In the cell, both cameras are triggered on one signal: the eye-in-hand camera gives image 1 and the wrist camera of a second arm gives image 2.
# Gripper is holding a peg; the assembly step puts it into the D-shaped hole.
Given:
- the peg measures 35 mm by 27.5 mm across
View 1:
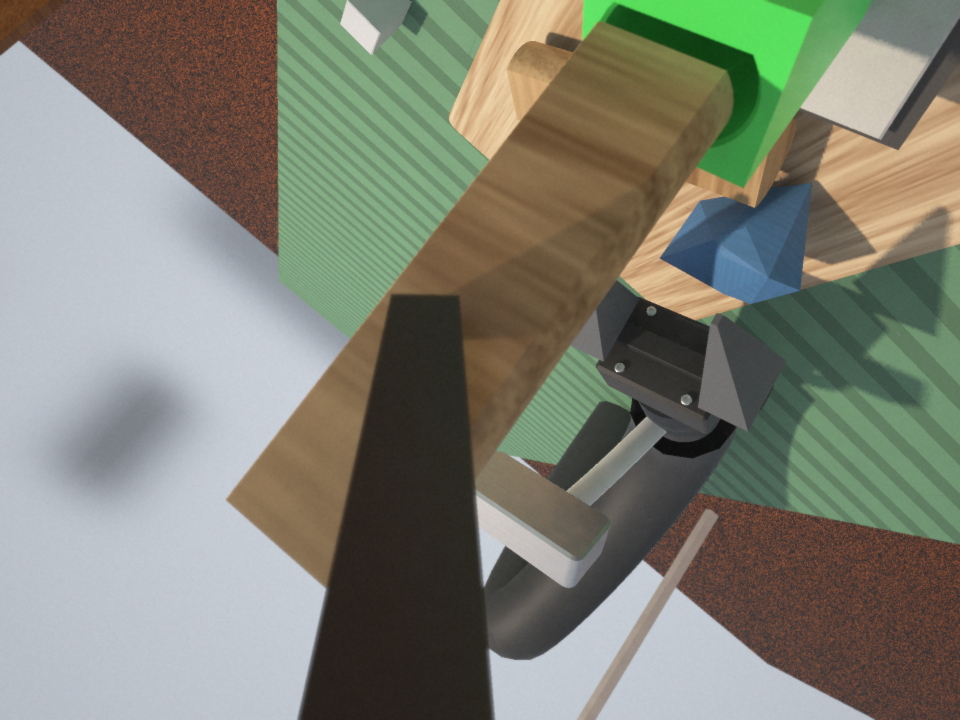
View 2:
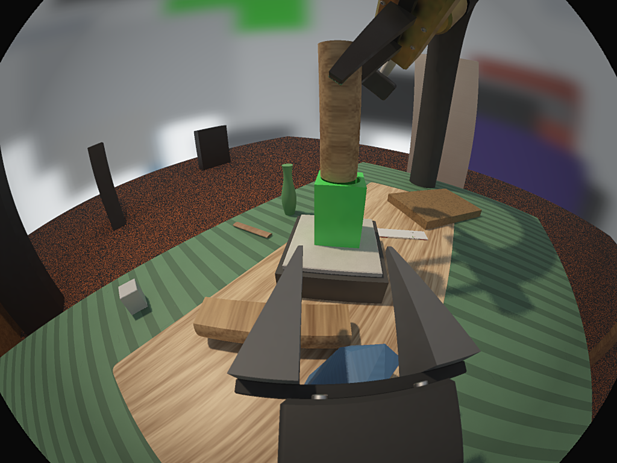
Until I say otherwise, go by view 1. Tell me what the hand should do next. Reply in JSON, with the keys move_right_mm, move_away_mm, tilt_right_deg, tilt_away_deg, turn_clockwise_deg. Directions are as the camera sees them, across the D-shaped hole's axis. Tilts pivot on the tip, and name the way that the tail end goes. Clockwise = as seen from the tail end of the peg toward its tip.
{"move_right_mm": 1.9, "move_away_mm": -1.1, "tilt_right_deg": -2, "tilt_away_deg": -5, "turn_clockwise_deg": 0}
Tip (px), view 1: (656, 81)
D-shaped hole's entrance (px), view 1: (672, 75)
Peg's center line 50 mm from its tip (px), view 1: (523, 261)
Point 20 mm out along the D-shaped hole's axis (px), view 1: (621, 139)
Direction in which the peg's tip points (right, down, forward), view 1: [0.58, -0.80, 0.16]
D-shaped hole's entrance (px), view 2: (340, 177)
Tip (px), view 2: (338, 175)
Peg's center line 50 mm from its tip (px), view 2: (340, 122)
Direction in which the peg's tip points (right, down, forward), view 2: [0.04, 0.80, 0.59]
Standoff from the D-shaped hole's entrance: 2.7 mm
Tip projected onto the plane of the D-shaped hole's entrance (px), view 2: (338, 177)
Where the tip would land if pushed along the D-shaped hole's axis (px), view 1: (662, 73)
